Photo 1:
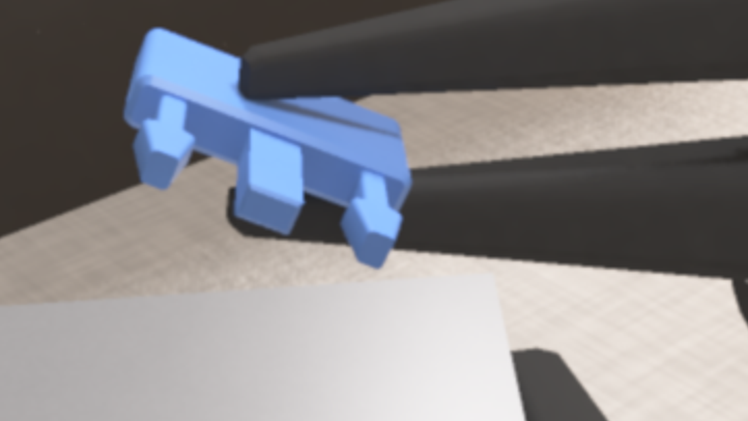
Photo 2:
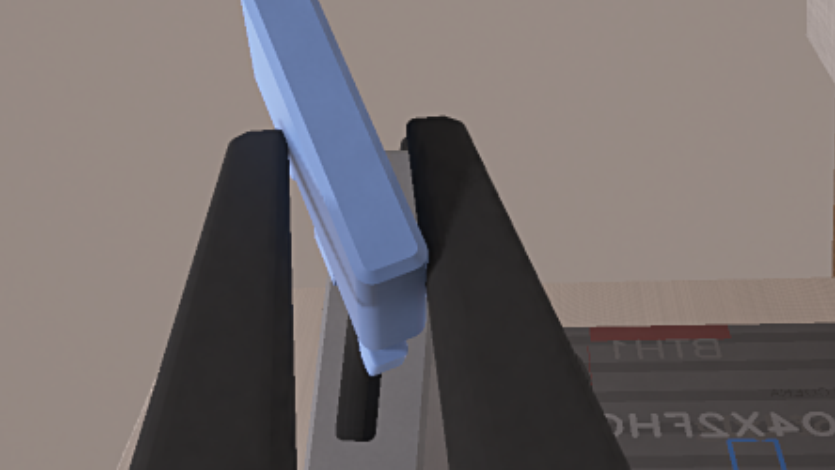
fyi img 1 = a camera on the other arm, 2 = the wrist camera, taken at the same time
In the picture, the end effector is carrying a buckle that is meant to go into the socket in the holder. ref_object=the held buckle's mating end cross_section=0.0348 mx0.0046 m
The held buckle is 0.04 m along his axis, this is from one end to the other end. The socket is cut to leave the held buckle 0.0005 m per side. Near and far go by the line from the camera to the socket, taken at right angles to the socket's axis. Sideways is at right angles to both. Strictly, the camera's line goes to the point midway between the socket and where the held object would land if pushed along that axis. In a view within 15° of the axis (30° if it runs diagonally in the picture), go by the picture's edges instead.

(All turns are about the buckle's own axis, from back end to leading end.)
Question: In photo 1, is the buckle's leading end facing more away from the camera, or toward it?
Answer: toward
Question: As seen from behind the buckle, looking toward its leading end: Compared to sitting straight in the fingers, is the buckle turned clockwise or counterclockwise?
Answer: counterclockwise
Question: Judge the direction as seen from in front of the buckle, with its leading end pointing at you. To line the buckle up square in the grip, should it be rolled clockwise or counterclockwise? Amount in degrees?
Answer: counterclockwise, 16.8 degrees
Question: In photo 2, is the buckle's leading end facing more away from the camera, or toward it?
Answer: away
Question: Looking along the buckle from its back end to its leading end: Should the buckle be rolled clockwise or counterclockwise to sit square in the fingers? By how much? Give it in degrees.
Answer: clockwise, 16.8 degrees
